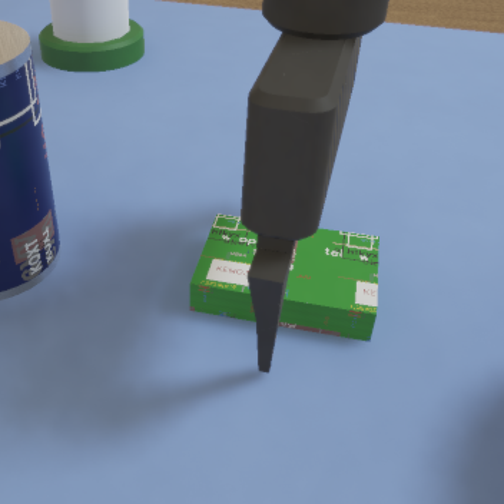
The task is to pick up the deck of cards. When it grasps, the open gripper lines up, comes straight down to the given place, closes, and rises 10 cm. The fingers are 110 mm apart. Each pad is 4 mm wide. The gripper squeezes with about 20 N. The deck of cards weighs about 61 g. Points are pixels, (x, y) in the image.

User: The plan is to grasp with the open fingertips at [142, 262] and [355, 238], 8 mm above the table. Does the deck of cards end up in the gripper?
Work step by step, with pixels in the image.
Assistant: Way in: clear.
The fingers overlap it by 9 mm from their tips.
They meet a corner or a slope.
That's too steep for friction to hold.
Answer: No.
